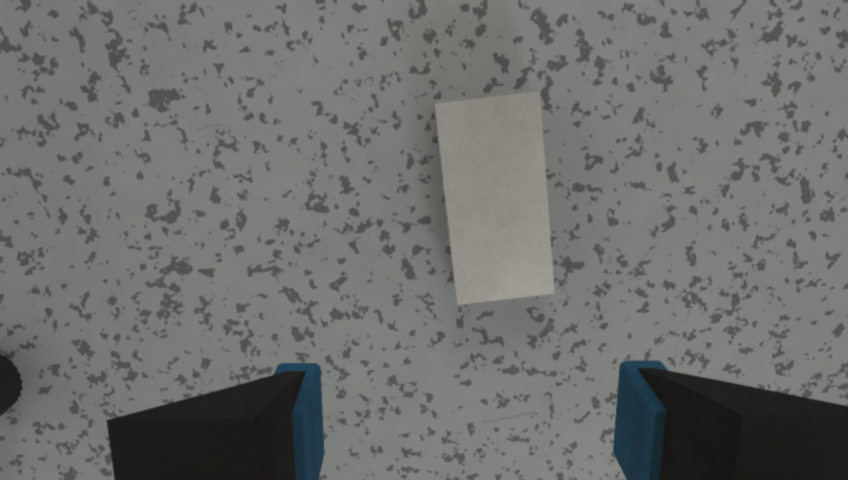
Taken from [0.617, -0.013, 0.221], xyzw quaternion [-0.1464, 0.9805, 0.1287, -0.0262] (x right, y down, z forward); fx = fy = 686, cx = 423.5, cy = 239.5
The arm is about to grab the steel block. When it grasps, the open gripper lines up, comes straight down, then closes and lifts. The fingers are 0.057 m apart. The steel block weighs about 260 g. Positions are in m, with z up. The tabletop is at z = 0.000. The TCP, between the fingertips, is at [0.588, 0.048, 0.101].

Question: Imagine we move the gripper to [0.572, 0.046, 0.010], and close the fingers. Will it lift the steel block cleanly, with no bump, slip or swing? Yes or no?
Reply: Yes
